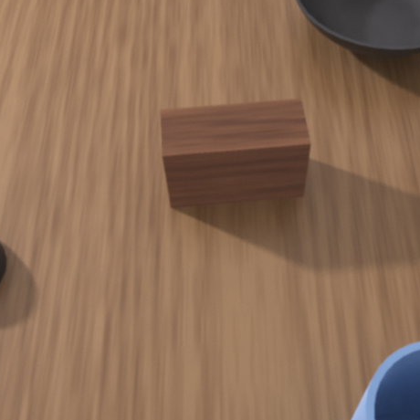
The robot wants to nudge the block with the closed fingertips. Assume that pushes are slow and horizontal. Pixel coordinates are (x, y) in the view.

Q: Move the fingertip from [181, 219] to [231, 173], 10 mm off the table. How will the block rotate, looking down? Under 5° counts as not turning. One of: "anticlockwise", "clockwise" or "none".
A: clockwise
